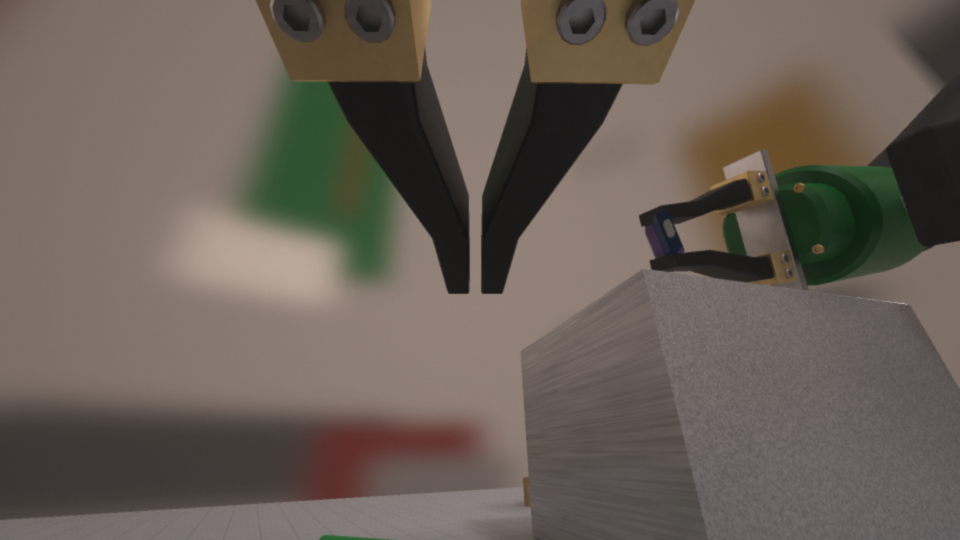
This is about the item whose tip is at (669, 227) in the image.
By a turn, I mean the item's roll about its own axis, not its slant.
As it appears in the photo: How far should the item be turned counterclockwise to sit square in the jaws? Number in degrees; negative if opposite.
-8

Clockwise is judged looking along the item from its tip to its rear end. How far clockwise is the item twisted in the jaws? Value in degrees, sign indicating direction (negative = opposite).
-8
